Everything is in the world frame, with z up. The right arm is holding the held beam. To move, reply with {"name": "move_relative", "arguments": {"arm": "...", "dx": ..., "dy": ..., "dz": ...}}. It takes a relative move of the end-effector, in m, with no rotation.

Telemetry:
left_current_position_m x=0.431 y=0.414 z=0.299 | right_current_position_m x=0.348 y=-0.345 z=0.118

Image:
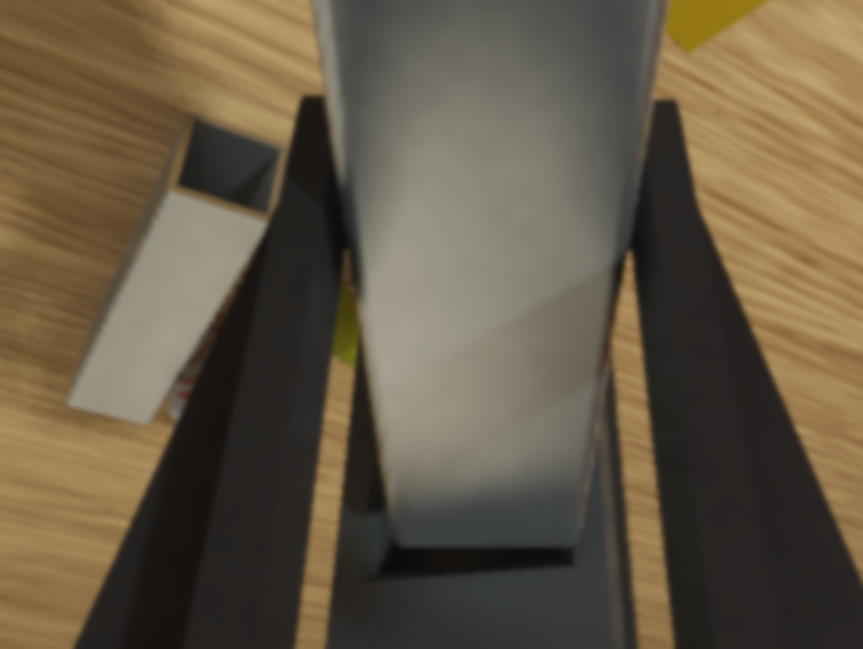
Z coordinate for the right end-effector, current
0.118 m
